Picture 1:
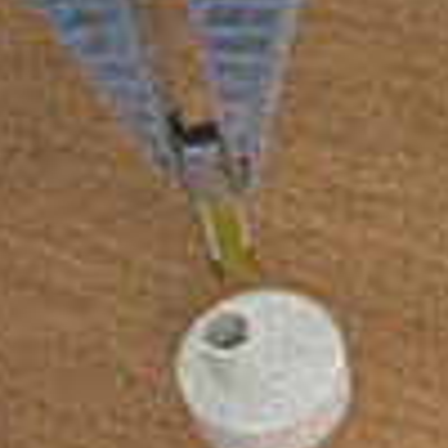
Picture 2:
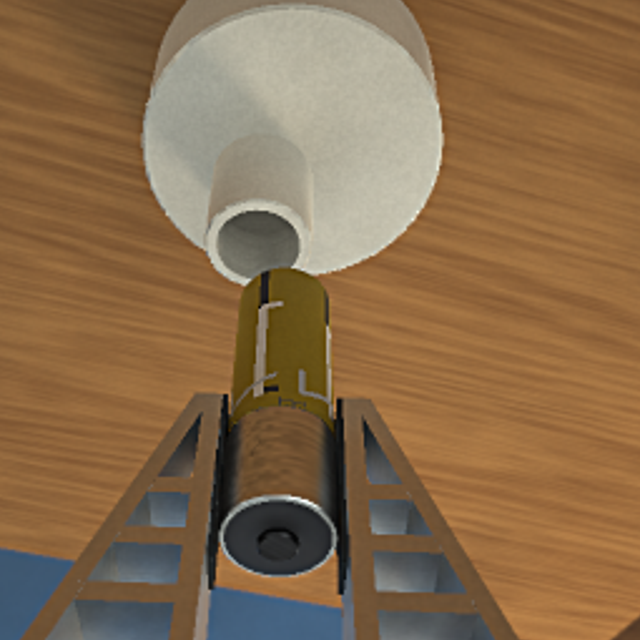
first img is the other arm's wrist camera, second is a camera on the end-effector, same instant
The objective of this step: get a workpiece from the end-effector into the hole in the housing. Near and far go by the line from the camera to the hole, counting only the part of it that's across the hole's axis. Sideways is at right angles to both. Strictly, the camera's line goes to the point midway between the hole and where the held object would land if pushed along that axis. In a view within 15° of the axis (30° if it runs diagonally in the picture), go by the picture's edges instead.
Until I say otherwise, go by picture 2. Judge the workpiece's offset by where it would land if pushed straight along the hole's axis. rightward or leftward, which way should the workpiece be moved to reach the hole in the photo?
leftward
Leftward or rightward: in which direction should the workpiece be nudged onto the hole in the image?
Leftward
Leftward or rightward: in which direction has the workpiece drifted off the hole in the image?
Rightward
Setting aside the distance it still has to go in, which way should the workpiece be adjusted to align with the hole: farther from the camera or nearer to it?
Farther
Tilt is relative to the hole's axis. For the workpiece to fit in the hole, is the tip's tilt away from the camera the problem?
Yes
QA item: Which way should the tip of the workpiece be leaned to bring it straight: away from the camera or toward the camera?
The tip should be leaned 8° toward the camera.
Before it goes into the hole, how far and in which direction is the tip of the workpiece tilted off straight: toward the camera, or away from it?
8° away from the camera
